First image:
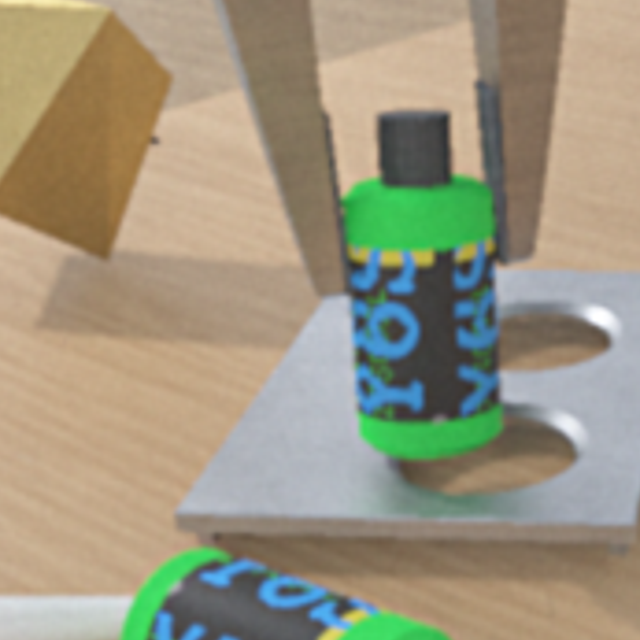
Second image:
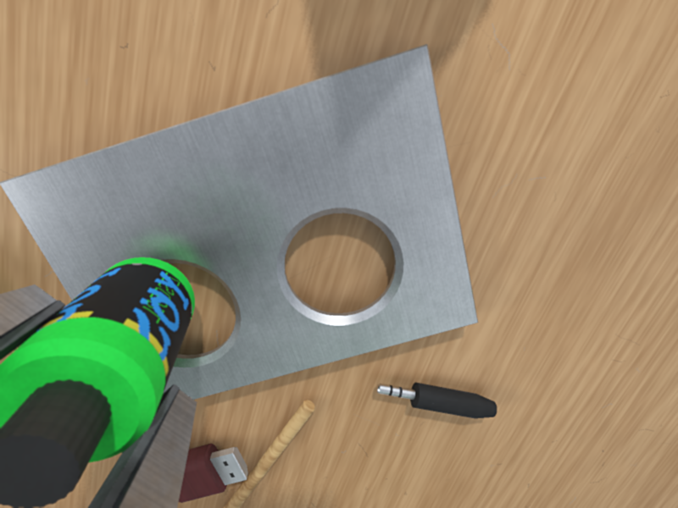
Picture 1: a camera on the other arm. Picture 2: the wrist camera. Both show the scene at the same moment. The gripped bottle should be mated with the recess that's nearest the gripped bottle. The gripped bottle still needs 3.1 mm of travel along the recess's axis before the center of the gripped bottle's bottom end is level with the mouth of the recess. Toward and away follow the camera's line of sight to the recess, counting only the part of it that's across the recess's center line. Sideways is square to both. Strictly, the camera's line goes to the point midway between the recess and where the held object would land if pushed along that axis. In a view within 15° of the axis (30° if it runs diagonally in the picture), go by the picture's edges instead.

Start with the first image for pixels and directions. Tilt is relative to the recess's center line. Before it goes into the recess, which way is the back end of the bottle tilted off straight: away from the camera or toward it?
The back end is tilted 9° away from the camera.
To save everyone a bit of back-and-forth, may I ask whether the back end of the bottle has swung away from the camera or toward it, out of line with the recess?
Away
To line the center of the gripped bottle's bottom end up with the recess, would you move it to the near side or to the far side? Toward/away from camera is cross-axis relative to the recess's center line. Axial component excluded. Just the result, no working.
Far side
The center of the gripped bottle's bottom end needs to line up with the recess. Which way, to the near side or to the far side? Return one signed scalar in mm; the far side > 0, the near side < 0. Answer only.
1
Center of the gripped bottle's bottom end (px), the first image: [431, 439]
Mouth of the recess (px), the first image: [486, 445]
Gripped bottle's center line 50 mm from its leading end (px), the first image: [415, 165]
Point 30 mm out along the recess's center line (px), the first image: [473, 295]
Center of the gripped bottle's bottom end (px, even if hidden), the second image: [148, 298]
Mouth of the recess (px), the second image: [178, 316]
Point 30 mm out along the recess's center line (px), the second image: [130, 382]
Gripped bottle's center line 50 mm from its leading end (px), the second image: [60, 425]
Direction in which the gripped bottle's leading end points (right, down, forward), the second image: [-0.19, -0.30, 0.93]
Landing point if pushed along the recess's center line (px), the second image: [153, 293]
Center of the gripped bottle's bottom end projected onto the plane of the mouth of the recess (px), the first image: [433, 454]
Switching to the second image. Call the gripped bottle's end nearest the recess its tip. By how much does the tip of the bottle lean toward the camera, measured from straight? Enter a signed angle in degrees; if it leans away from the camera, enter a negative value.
-8°
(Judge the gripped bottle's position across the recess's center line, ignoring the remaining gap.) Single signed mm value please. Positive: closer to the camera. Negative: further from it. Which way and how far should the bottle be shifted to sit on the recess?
-2
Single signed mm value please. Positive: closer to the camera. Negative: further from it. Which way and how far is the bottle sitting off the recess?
2
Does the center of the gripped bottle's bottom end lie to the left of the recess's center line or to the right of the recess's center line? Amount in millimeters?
Left, 10 mm
